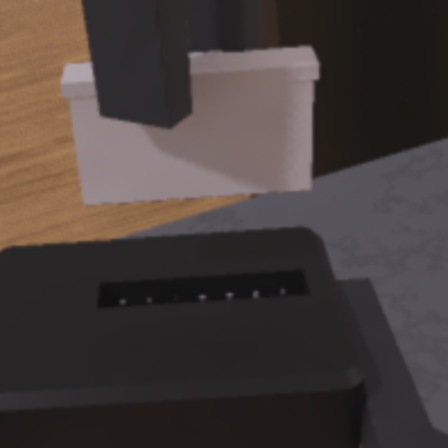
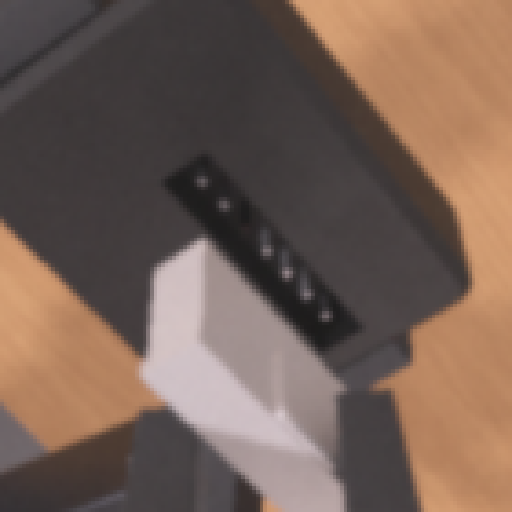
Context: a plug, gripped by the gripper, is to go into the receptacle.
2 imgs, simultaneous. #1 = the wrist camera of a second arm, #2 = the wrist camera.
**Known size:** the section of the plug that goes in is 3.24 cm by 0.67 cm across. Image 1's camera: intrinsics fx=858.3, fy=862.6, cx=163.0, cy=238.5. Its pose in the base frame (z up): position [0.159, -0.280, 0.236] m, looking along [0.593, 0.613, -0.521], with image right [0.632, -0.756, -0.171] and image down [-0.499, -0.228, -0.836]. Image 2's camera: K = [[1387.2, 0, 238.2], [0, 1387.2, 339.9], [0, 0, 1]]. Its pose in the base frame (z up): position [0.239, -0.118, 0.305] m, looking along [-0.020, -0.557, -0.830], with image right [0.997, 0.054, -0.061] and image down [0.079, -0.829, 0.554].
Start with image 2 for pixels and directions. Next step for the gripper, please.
It's lined up and straight, so push it straight in.

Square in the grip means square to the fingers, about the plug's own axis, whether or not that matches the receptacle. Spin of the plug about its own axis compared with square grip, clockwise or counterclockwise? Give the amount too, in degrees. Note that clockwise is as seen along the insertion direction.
counterclockwise, 32 deg
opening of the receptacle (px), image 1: (202, 288)
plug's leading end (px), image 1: (196, 188)
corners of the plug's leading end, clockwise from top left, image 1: (86, 185), (304, 169), (311, 191), (83, 207)
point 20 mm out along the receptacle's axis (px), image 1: (195, 174)
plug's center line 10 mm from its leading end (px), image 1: (192, 124)
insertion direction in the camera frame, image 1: [0.07, 0.85, 0.52]
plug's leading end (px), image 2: (270, 347)
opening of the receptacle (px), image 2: (266, 258)
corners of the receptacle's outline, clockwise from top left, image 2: (159, 182), (206, 150), (365, 328), (321, 354)
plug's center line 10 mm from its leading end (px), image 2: (272, 406)
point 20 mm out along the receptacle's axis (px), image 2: (270, 360)
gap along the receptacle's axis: 17.7 mm
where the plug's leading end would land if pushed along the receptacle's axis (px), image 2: (267, 257)
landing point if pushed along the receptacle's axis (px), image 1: (202, 288)

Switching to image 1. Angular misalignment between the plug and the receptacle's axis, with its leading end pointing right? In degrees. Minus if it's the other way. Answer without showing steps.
0
